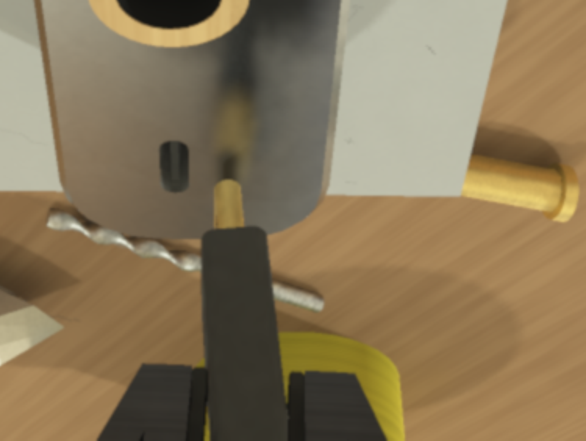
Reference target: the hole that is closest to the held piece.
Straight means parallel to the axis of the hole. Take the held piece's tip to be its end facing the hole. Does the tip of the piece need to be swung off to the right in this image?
Yes.
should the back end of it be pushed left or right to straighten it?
left
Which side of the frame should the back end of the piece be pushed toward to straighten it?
Left
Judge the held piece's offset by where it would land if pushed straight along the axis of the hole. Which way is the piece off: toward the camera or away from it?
Away from the camera, 3.3 mm.
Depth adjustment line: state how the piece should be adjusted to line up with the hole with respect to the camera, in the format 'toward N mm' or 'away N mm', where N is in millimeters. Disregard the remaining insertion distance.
toward 3.3 mm
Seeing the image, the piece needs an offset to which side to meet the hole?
The left
